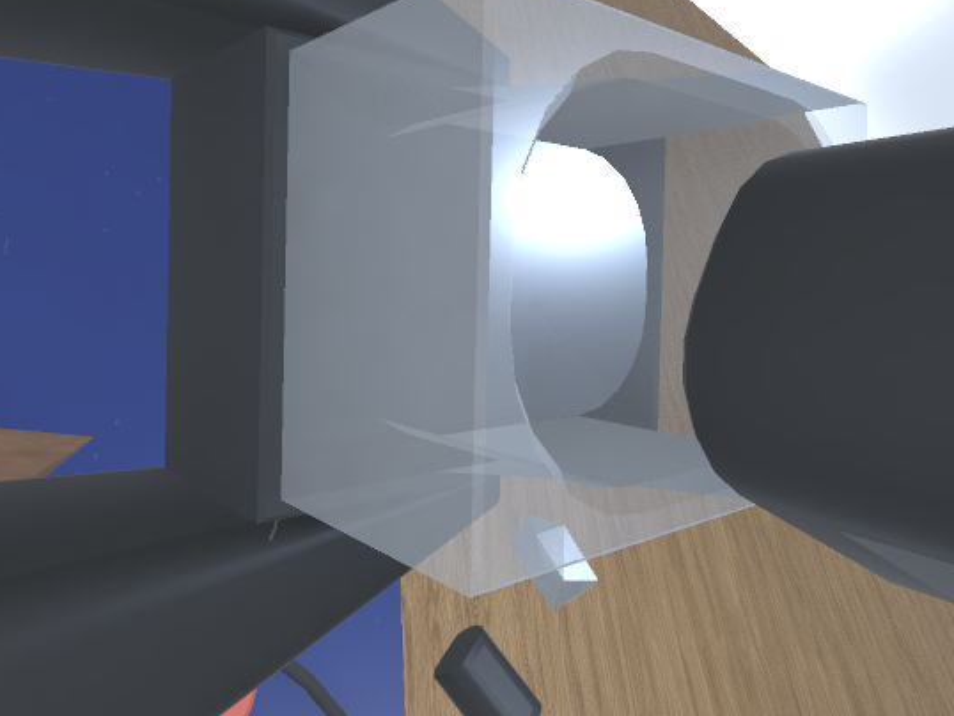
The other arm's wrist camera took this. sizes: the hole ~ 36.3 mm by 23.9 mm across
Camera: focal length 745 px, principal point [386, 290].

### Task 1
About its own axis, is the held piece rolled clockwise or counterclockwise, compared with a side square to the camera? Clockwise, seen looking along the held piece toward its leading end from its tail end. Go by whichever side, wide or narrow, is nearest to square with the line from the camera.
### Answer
Clockwise
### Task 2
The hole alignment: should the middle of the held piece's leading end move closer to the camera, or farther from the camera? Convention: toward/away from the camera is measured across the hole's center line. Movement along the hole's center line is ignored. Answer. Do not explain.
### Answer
Closer
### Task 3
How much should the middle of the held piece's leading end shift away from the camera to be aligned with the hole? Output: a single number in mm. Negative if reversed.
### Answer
-4.0
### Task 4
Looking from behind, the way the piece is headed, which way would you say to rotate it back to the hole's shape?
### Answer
Counterclockwise.
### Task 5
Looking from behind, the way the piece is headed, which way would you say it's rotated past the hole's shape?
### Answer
Clockwise.
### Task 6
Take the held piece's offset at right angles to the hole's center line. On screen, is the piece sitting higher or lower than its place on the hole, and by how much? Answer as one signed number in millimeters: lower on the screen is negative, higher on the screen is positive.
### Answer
-5.4 mm
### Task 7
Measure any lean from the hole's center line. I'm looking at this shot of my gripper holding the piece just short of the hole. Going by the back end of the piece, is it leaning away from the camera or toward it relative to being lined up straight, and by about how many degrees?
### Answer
Toward the camera, 8°
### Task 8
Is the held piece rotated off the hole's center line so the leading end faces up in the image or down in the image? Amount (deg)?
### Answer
0°
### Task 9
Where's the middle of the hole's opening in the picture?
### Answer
[724, 286]
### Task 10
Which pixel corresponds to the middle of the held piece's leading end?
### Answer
[849, 382]
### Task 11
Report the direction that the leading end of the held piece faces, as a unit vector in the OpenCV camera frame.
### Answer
[-0.48, -0.02, 0.87]
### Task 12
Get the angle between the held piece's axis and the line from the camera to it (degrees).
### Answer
61°
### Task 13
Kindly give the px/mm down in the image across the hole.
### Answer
15.7
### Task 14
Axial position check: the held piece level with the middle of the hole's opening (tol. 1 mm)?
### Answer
No
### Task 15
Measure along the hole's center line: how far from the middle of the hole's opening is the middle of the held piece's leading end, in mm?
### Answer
6.0 mm
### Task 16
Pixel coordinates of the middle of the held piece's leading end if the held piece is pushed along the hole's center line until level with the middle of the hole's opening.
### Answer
[751, 371]
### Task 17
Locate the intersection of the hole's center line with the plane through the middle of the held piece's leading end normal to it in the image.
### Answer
[825, 288]
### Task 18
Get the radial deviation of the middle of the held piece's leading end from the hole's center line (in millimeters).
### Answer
6.8 mm
